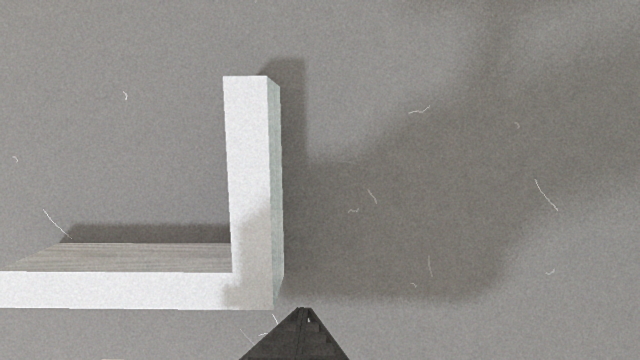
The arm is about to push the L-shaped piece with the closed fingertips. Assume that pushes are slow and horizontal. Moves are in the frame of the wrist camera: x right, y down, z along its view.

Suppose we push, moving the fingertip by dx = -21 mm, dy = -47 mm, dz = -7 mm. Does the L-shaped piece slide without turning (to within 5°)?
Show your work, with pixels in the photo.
The push goes from (304, 311) to (254, 208).
In the photo, it goes mostly up.
The center of mass is at (194, 234).
The push's line passes right of the center of mass.
Pushing up, right of the center of mass, turns it counterclockwise.
Answer: No.
